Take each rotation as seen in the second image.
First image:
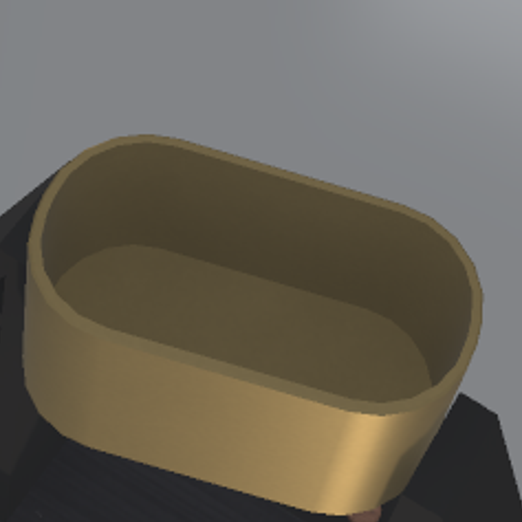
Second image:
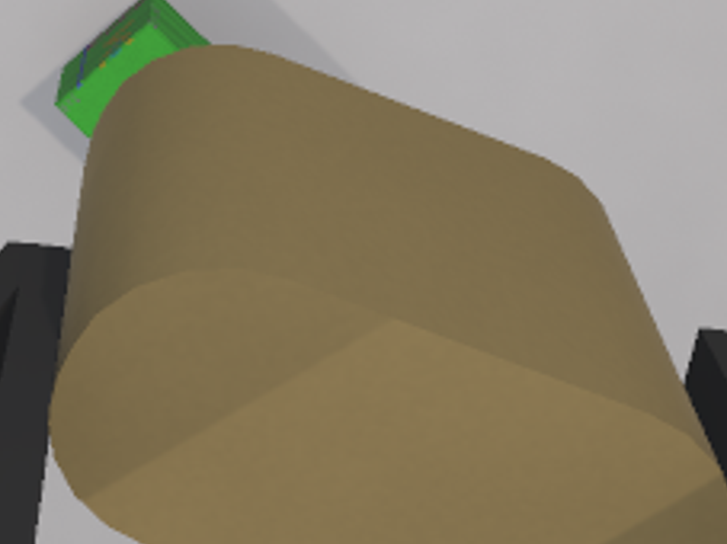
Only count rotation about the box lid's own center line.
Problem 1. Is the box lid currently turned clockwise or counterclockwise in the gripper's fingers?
clockwise
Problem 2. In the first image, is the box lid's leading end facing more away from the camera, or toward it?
toward
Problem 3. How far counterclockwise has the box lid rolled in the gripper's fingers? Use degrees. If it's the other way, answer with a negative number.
-16
